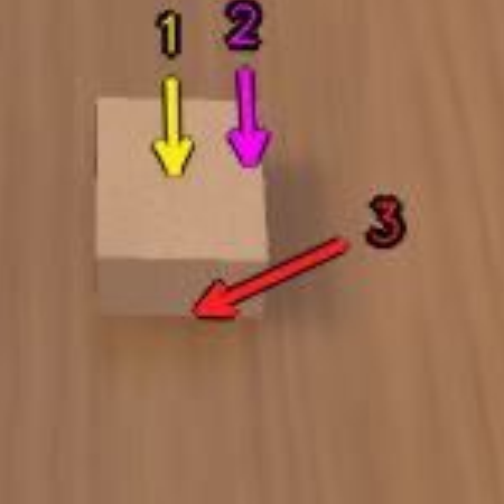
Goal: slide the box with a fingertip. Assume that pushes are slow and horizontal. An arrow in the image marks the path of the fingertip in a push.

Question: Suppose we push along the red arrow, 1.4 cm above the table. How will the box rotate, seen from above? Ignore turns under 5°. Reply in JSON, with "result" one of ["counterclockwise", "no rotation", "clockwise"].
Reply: {"result": "clockwise"}

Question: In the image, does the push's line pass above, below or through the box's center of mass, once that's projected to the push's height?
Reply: Below it

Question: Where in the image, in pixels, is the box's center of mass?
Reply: (177, 205)
